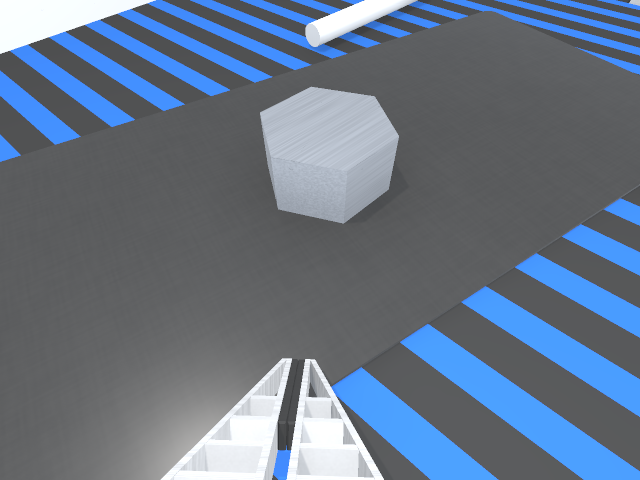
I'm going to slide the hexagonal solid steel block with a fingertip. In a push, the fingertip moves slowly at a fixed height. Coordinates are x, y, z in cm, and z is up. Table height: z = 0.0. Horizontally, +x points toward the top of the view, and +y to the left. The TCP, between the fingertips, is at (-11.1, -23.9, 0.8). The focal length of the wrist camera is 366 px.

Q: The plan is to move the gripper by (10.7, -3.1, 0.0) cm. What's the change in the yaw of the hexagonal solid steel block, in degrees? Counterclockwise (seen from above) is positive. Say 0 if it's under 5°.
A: 30
